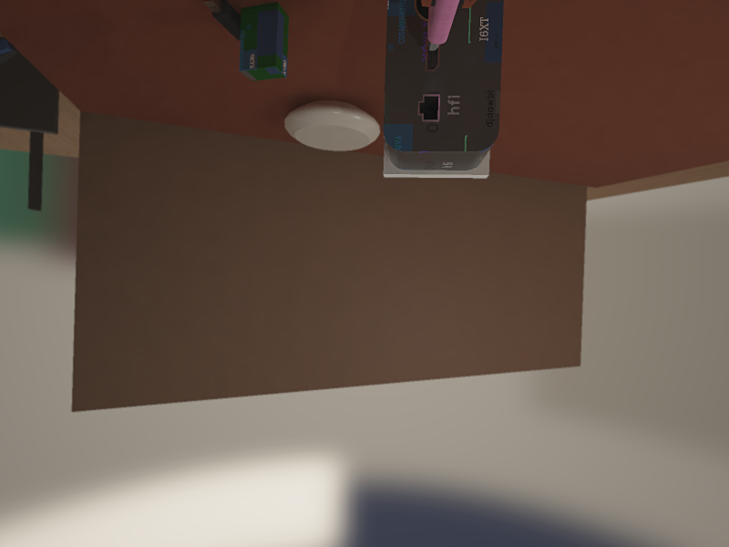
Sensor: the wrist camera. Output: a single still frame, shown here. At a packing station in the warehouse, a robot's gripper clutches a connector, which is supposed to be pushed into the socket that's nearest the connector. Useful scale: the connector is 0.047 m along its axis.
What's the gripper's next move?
Tilt the connector's back end 6° to the left, pivoting on its tip. Then push it straight in.
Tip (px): [434, 35]
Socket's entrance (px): [432, 55]
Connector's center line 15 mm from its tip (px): [440, 14]
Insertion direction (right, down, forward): [0.10, 0.00, 0.99]
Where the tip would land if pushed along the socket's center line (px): [432, 55]
